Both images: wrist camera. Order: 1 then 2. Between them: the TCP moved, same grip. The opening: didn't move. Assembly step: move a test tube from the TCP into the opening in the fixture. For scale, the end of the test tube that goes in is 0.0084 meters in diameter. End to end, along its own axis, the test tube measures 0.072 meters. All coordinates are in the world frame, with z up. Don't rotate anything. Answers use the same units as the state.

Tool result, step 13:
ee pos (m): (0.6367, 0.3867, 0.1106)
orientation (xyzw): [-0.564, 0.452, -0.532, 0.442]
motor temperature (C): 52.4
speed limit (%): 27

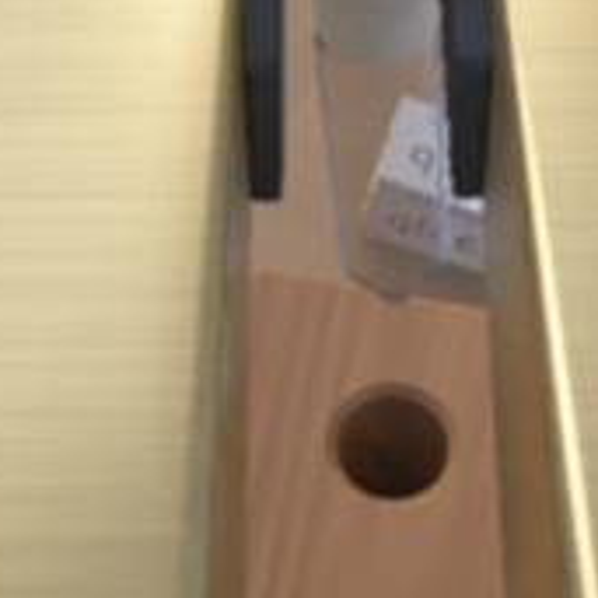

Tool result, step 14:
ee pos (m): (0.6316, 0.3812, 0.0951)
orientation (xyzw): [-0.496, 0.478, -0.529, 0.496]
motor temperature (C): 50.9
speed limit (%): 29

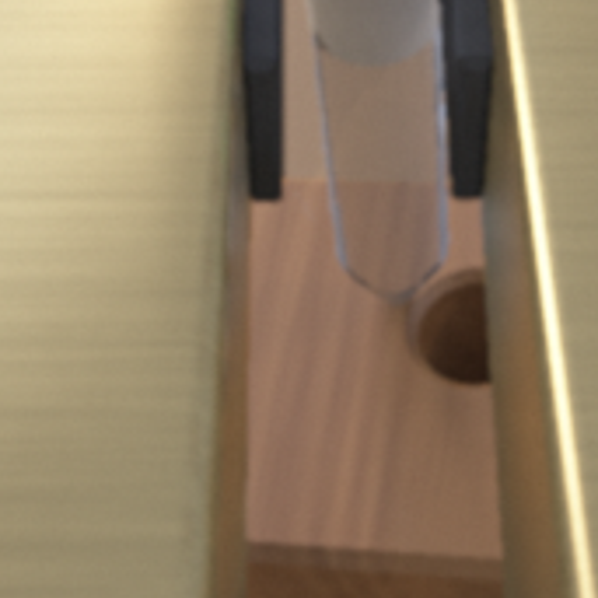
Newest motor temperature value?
50.9 C

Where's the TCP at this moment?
(0.6316, 0.3812, 0.0951)
